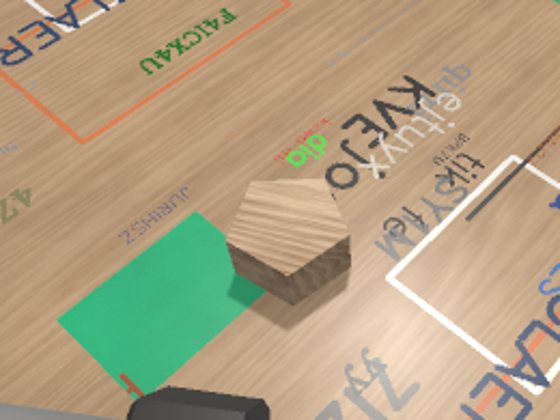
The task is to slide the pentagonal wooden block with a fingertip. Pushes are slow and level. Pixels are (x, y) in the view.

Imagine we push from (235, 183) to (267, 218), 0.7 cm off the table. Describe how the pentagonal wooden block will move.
It slides along with almost no turn.
